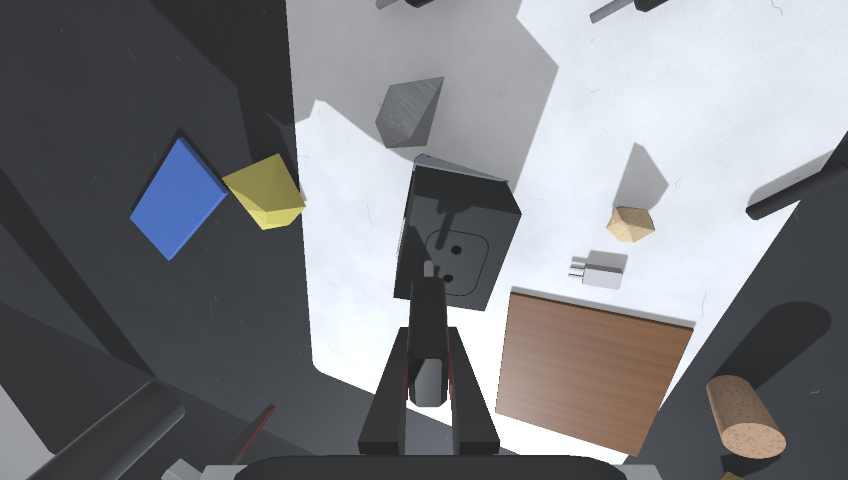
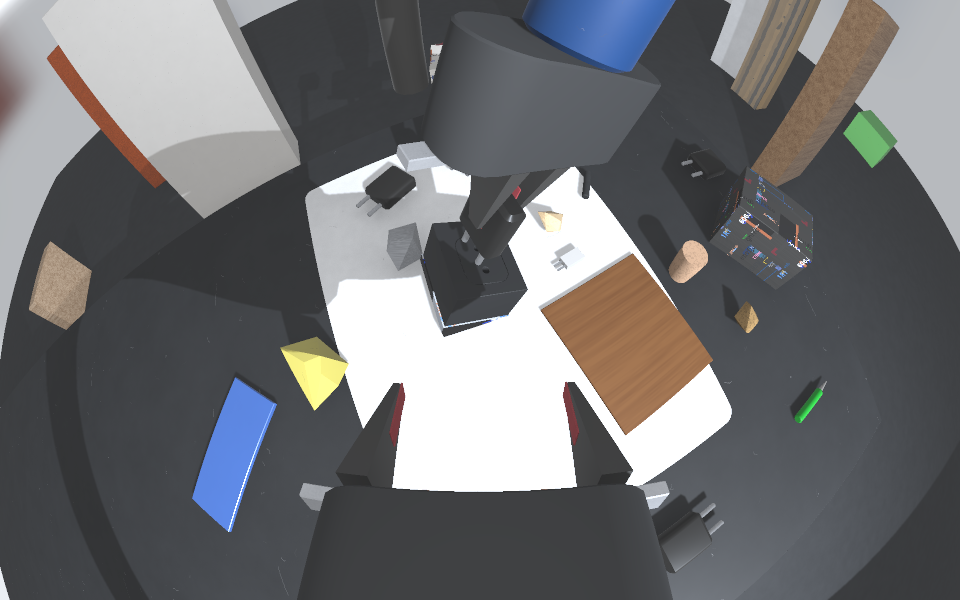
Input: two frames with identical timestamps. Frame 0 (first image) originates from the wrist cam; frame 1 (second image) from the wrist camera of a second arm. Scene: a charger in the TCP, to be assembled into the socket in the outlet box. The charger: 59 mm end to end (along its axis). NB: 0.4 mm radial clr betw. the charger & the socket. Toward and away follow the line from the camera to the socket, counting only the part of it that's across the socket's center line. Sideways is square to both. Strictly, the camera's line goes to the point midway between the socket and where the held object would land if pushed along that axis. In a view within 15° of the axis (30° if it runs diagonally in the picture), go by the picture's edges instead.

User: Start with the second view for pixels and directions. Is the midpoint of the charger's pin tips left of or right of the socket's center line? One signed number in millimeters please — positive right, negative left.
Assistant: -8.9
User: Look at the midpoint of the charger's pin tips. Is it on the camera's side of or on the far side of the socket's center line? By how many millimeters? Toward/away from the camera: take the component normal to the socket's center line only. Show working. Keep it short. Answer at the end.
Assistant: The second view: tip at [471, 251], socket at [481, 258]
The first view: tip at [428, 277], socket at [452, 264]
Let g be the gap along the axis, d the offset away from the second view's camera, and s the offset to the right in the second view
s ≈ -8.9 mm
In the second view it looks 1.3 mm out along the axis: 0.65 g + 0.76 d + 0.02 s = 1.3
In the first view it looks 5.4 mm out along the axis: 0.59 g - 0.43 d + 0.69 s = 5.4
Solving: g = 12.9 mm, d = -9.1 mm
Answer: camera's side, 9.1 mm
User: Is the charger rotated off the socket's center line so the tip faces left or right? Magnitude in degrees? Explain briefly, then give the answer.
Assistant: Tip at [471, 251]
30 mm back along its center line: [485, 224]
If it were straight, that would be at [484, 222]
The difference has a component of 2.0 px right
At about 1.66 px/mm, that's 2.0 / 1.66 = 1.2 mm
Its rear end leans asin(1.2 / 30) = 2° that way, so its tip points left
Answer: left, 2°
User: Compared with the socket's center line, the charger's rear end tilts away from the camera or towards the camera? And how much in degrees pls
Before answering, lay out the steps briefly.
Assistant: Tip at [471, 251]
30 mm back along its center line: [485, 224]
If it were straight, that would be at [484, 222]
The difference has a component of 1.6 px towards the camera
At about 1.15 px/mm, that's 1.6 / 1.15 = 1.4 mm
Its rear end leans asin(1.4 / 30) = 3° that way, so its tip points away from the camera
Answer: towards, 3°
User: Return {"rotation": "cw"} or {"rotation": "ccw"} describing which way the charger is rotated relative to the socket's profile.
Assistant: {"rotation": "ccw"}
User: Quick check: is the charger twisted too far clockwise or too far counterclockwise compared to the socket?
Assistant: counterclockwise
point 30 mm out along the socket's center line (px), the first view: [456, 302]
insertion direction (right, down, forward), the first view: [0.00, -0.53, 0.85]
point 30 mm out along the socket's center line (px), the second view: [495, 232]
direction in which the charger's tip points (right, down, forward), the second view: [-0.31, 0.43, 0.85]
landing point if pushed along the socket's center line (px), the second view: [465, 262]
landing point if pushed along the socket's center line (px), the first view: [428, 262]
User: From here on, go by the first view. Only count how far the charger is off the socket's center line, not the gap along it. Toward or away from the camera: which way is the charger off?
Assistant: Toward the camera
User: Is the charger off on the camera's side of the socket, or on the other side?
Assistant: the camera's side
